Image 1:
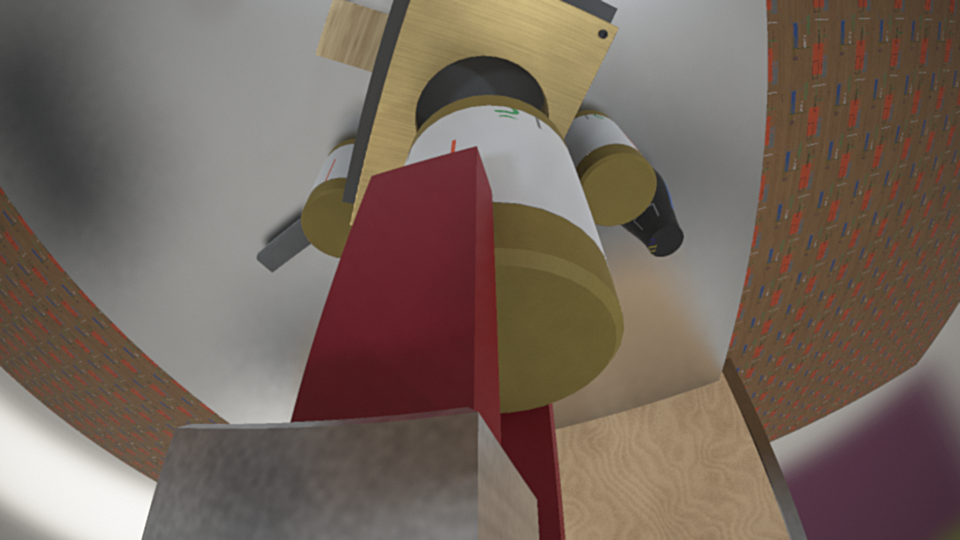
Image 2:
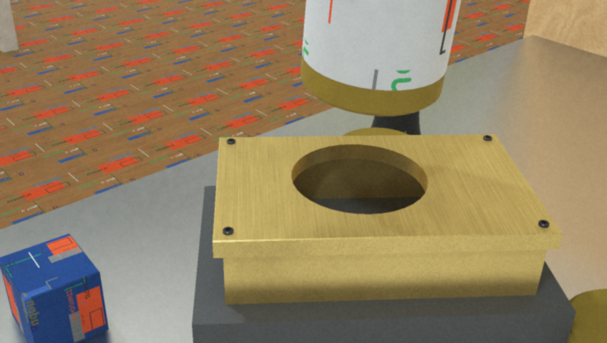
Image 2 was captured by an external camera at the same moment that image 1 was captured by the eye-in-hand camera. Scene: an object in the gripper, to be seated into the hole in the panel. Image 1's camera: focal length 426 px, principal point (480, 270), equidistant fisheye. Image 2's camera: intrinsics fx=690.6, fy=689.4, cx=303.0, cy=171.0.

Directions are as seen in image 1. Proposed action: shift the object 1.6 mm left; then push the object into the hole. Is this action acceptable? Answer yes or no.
No. That move goes the wrong way. Swing the object's back end 5° right, pivoting on its leading end. Shift the object 1.6 mm right. Then push it straight in.
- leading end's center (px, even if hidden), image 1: (488, 168)
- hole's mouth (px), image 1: (482, 120)
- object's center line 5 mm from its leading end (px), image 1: (488, 175)
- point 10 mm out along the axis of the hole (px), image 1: (484, 129)
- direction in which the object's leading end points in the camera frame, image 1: [0.00, -0.68, 0.73]
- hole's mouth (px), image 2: (359, 176)
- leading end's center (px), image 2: (370, 84)
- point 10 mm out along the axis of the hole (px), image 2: (360, 155)
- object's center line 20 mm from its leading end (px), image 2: (377, 36)
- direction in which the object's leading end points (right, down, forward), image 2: [-0.08, 0.83, 0.55]
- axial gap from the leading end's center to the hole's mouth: 42.5 mm
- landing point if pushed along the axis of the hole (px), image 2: (362, 177)
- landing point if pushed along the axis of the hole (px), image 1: (479, 122)
